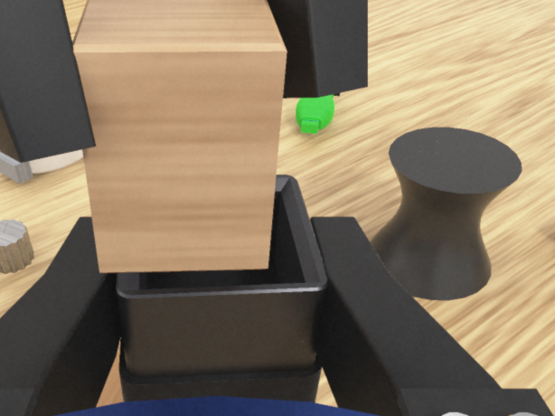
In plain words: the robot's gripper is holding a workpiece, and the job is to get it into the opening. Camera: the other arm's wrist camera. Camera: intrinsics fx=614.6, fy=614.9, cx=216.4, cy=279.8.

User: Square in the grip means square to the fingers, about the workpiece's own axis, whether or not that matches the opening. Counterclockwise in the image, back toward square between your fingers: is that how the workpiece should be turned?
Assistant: Yes
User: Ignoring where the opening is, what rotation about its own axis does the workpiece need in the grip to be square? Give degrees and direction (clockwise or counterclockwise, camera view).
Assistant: 24° counterclockwise
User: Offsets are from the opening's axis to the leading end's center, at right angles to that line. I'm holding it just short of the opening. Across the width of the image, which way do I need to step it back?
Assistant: To the right.
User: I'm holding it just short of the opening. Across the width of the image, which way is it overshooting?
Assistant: To the left.
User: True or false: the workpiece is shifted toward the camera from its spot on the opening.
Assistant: True
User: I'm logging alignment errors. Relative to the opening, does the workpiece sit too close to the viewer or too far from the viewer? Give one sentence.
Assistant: It sits too close to the viewer.
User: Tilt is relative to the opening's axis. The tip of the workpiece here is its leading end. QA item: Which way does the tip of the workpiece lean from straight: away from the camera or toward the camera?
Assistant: The tip leans 2° toward the camera.
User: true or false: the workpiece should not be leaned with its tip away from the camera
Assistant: false
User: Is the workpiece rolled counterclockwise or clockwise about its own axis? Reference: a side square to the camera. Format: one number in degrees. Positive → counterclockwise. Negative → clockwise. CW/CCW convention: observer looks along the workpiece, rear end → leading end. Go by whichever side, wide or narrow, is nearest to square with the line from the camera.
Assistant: 0
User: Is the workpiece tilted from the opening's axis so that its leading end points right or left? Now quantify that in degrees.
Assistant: 0°
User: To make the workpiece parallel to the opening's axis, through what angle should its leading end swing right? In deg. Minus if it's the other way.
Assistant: 0
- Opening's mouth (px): [216, 227]
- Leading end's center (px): [183, 225]
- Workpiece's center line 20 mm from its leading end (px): [180, 112]
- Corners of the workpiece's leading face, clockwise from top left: [115, 188], [247, 186], [262, 269], [105, 273]
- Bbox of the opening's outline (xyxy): [137, 183, 307, 281]
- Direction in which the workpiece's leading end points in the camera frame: [-0.01, 0.76, 0.64]
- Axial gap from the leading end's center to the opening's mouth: 8.9 mm
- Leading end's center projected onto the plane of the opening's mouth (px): [184, 266]
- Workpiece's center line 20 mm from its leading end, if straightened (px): [179, 113]
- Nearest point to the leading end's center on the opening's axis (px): [217, 187]
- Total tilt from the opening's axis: 2°
